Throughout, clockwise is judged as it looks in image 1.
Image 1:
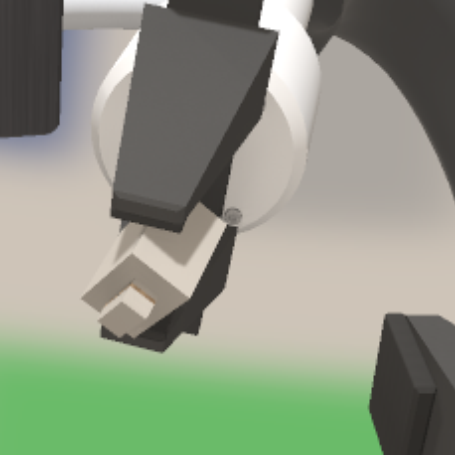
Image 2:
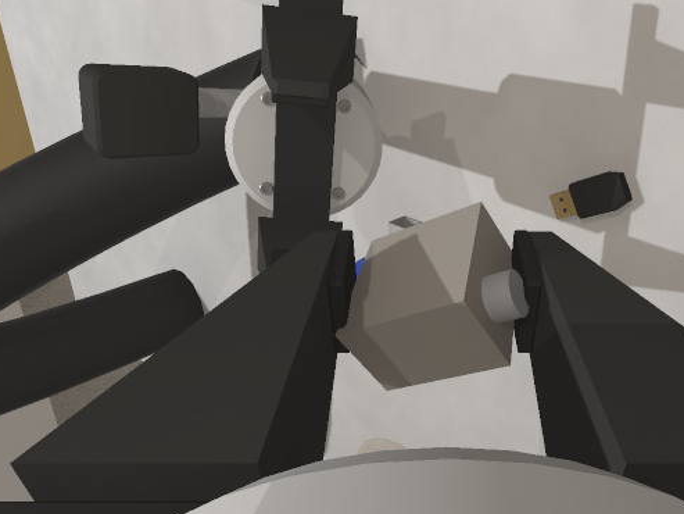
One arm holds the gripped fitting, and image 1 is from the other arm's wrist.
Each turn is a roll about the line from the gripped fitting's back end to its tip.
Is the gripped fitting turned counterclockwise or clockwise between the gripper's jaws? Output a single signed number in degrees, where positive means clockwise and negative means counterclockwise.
31
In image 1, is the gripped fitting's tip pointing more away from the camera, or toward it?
Toward
